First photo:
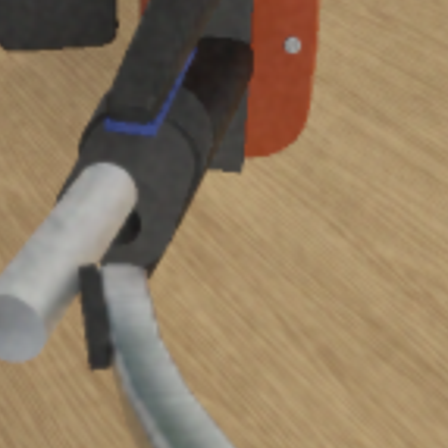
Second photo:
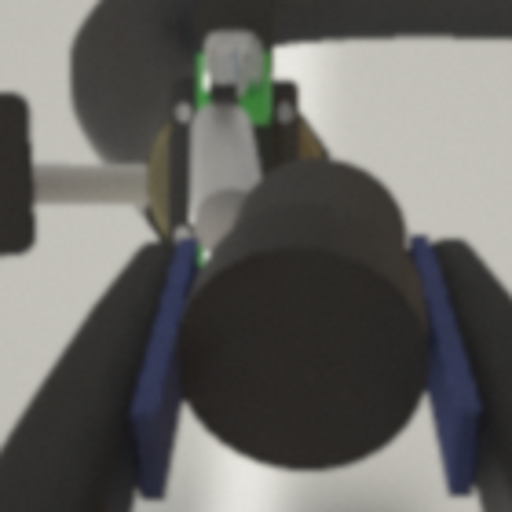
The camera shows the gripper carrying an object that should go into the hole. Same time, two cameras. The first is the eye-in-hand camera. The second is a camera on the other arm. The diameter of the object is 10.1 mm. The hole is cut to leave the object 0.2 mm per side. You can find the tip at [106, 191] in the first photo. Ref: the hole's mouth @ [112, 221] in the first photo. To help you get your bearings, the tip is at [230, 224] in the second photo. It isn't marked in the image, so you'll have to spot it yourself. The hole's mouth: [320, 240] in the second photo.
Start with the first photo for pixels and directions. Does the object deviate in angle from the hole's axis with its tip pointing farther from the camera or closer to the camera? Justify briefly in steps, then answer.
If it were straight, the object would be seen about 38° from end-on
It's seen about 29° from end-on
Its tail end leans 38 - 29 = 9° closer to the camera, so its tip points farther from the camera
=> farther

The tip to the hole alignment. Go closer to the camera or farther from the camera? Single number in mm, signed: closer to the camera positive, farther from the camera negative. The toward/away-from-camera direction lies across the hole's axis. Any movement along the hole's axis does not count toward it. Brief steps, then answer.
The first photo: tip at [106, 191], hole at [112, 221]
The second photo: tip at [230, 224], hole at [320, 240]
Let g be the gap along the axis, d the offset away from the first photo's camera, and s the offset to the right in the first photo
s ≈ -3.1 mm
In the first photo it looks -4.0 mm out along the axis: 0.63 g + 0.77 d + 0.01 s = -4.0
In the second photo it looks -12.0 mm across the axis (right is positive): 0.88 d + 0.48 s = -12.0
Solving: g = 8.3 mm, d = -11.9 mm
=> -11.9

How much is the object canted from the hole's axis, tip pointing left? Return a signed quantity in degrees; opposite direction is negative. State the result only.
-5

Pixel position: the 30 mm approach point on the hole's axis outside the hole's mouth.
[61, 334]

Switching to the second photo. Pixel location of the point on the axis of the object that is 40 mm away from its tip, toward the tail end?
[221, 135]

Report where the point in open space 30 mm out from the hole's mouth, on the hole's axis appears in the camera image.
[332, 166]

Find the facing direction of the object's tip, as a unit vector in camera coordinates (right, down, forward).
[0.08, 0.41, -0.91]

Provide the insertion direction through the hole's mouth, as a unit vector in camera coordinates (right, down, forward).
[-0.10, 0.39, -0.92]

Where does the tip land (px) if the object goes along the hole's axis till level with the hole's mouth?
[221, 248]

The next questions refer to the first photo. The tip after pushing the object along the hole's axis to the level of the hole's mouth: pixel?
[119, 164]
